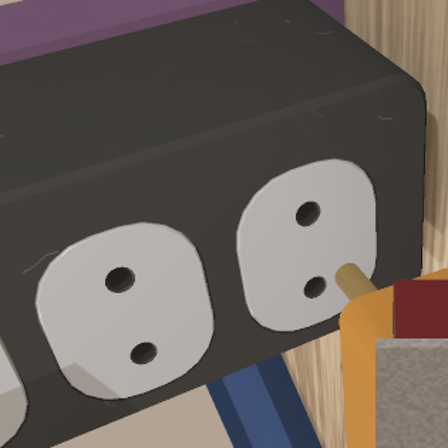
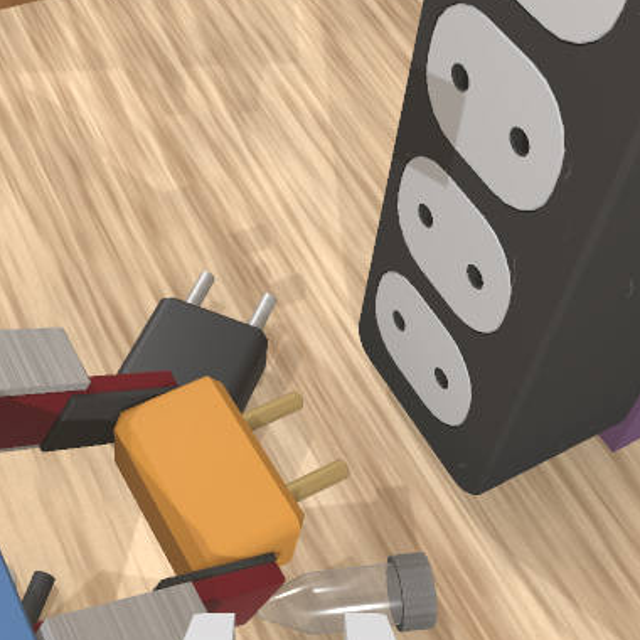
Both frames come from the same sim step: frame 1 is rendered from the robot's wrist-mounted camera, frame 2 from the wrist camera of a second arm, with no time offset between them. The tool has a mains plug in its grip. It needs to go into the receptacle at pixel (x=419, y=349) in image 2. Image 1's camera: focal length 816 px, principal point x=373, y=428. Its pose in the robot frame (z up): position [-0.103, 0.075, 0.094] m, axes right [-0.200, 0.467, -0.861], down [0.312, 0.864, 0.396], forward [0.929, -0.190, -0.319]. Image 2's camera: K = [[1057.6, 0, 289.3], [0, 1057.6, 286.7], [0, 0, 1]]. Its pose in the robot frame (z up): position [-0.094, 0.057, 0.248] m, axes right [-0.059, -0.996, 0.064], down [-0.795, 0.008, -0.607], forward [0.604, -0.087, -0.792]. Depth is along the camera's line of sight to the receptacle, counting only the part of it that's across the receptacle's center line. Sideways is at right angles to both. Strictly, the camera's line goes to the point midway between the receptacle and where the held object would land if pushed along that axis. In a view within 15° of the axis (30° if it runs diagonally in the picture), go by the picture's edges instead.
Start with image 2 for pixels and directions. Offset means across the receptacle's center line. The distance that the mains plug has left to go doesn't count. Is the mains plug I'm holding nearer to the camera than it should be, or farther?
It's nearer than it should be.
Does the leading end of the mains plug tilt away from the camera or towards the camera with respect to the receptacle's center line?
Away
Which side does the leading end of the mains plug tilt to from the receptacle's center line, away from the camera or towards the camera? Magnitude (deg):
Away, 4 degrees
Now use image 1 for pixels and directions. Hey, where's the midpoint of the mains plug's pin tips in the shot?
x=347, y=319
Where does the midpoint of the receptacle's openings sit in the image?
x=311, y=252
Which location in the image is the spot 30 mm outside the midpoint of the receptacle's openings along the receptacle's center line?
x=384, y=333
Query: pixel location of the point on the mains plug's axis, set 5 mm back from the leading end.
x=361, y=337
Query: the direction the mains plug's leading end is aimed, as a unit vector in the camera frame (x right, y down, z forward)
[-0.46, -0.64, 0.61]
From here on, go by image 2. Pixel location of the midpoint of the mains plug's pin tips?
x=321, y=432
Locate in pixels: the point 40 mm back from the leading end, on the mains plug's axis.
x=155, y=510
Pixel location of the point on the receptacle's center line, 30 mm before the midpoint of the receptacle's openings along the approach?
x=313, y=396
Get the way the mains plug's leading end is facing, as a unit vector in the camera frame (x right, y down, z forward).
[0.85, -0.34, 0.40]
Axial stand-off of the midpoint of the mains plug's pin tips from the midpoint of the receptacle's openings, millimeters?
37.4 mm
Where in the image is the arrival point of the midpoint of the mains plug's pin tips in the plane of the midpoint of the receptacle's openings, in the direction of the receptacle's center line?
x=462, y=367
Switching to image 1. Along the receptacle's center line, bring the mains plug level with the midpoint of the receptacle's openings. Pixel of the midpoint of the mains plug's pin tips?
x=253, y=210
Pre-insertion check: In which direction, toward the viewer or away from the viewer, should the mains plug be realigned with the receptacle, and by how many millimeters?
Away from the viewer, 18.2 mm
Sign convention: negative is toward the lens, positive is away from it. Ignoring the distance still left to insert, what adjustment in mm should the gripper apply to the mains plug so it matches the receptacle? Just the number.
18.2
